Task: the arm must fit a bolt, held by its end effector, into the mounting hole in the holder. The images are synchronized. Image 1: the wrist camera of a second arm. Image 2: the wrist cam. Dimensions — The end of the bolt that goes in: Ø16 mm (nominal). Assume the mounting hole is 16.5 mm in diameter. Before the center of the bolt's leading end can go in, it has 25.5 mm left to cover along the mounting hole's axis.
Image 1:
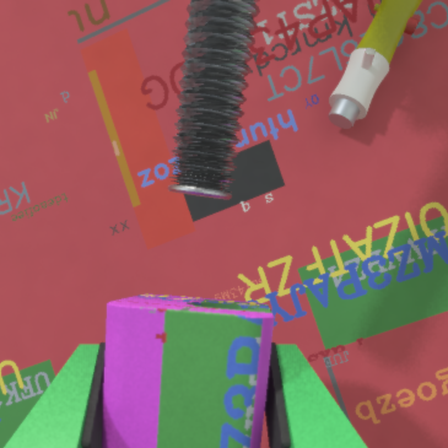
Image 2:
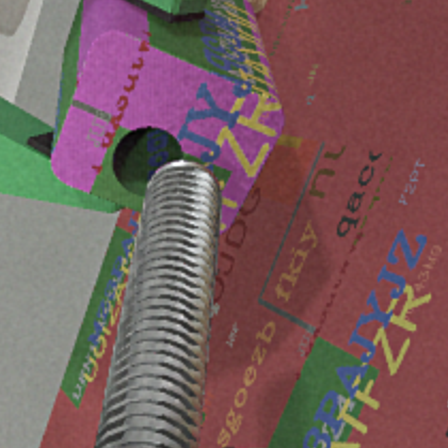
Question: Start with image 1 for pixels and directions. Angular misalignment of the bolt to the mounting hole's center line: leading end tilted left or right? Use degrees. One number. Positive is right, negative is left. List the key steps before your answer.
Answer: Leading end at (199, 195)
30 mm back along its center line: (217, 53)
If it were straight, that would be at (209, 57)
The difference has a component of 8.5 px right
At about 4.45 px/mm, that's 8.5 / 4.45 = 1.9 mm
Its back end leans asin(1.9 / 30) = 4° that way, so its leading end points left
=> -4
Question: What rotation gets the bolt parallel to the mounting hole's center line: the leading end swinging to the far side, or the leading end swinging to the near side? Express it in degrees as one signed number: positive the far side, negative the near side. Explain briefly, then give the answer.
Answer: If it were straight, the bolt would be seen about 97° from end-on
It's seen about 91° from end-on
Its back end leans 97 - 91 = 6° to the near side, so its leading end points to the far side
=> -6
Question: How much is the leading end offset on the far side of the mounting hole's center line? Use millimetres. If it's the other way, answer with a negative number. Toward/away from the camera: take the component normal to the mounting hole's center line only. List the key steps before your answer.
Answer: Image 1: leading end at (199, 195), mounting hole at (220, 305)
Image 2: leading end at (184, 195), mounting hole at (148, 162)
Let g be the gap along the axis, d the offset away from image 1's camera, and s the offset to the right in image 1
s ≈ -7.0 mm
In image 1 it looks 25.8 mm out along the axis: 1.0 g + 0.07 d = 25.8
In image 2 it looks 7.1 mm across the axis (right is positive): 0.93 d - 0.36 s = 7.1
Solving: g = 25.5 mm, d = 4.9 mm
=> +4.9
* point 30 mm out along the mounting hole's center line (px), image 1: (231, 174)
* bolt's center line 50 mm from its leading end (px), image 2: (161, 348)
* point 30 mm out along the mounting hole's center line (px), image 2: (151, 230)
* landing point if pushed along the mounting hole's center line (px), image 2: (178, 139)
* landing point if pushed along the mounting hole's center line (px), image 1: (191, 302)
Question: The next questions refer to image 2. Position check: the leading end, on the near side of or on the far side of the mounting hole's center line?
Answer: near side
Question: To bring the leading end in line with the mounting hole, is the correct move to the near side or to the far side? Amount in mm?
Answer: far side, 4.5 mm
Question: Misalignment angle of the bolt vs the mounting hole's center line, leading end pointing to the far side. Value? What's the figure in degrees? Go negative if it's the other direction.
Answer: -1
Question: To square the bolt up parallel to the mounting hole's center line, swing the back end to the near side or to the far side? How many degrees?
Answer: near side, 1°
